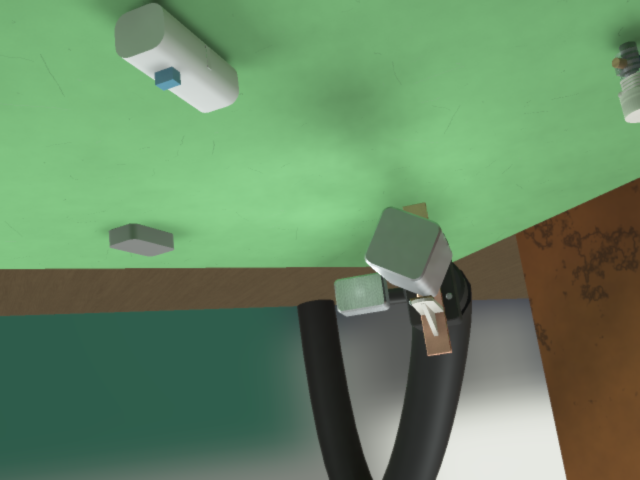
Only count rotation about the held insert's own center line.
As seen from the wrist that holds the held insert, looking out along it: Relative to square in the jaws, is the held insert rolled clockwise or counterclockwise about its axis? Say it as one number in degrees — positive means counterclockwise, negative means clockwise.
+31.5
